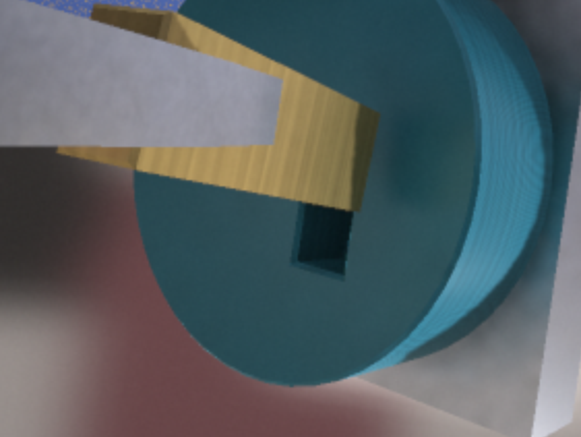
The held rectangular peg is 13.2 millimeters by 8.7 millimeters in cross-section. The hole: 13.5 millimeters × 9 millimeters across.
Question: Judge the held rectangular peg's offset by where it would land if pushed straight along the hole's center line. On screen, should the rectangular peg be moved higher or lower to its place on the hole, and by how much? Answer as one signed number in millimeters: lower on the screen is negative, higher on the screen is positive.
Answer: -9.1 mm
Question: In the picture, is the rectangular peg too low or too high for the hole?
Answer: It's too high in the picture.
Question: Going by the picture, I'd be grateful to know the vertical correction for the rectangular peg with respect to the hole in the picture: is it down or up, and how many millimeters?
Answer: Down, 9.1 mm
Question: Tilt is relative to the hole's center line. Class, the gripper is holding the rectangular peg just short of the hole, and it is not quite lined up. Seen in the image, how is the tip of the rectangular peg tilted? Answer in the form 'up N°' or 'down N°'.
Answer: down 5°
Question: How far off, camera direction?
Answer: 8.9 mm too close to the camera.
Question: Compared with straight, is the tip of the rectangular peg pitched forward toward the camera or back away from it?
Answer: The tip is pitched back away from the camera.
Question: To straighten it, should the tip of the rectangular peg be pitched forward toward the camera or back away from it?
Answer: The tip should be pitched forward toward the camera.
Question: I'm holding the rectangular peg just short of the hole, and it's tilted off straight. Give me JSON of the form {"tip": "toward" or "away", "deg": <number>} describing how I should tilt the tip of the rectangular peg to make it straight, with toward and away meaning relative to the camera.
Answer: {"tip": "toward", "deg": 12}
